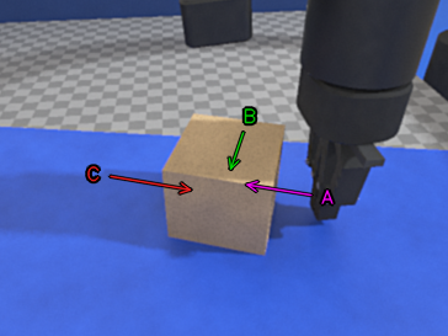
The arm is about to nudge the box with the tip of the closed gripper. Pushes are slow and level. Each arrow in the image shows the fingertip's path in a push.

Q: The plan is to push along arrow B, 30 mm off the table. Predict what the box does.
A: It slides along with almost no turn.
